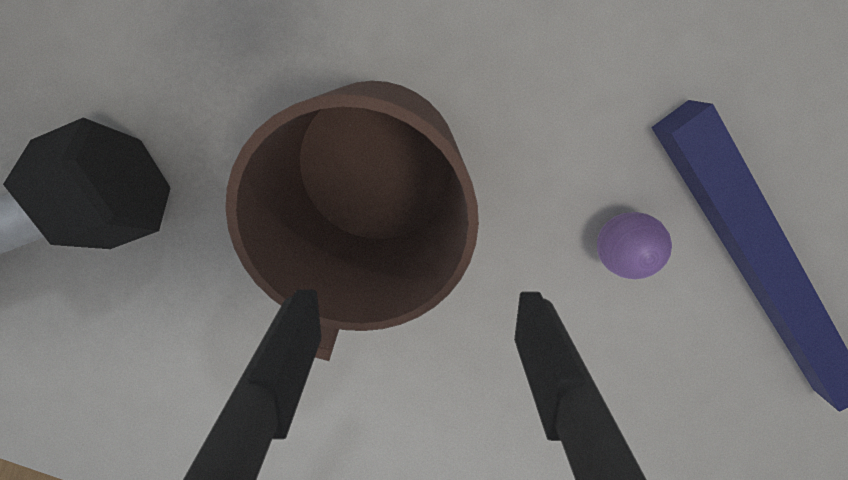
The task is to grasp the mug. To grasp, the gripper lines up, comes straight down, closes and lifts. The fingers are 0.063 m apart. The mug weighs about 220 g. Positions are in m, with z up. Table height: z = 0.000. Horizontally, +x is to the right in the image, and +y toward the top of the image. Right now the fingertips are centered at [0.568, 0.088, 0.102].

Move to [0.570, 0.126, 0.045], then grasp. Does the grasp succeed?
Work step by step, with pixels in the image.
Open fingertips: [347, 156] and [502, 158]
Their height above the table: 0.045 m
Way in: clear.
The fingers overlap it by 0.039 m from their tips.
Width at the pads: 0.011 m
Once gripped, the pads press on it about 10° from head-on.
Weight: about 220 g
Center of mass: [366, 198], 0.044 m horizontally from the middle of where it's gripped
The pads can hold that.
Answer: Yes.

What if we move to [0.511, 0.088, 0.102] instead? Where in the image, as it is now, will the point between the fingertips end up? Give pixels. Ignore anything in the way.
[240, 316]

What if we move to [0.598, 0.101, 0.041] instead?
[487, 213]

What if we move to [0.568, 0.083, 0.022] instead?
[419, 233]

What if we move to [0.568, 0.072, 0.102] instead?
[418, 354]
